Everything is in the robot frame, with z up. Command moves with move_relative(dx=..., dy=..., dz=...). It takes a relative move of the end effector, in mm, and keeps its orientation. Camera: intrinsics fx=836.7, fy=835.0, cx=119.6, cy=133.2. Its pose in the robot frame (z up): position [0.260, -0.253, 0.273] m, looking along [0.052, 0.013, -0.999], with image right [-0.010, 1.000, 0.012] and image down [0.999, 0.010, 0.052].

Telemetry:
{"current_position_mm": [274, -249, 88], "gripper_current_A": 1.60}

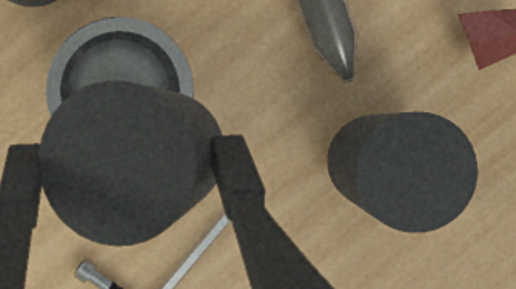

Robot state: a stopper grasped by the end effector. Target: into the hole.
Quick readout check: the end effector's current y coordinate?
-249
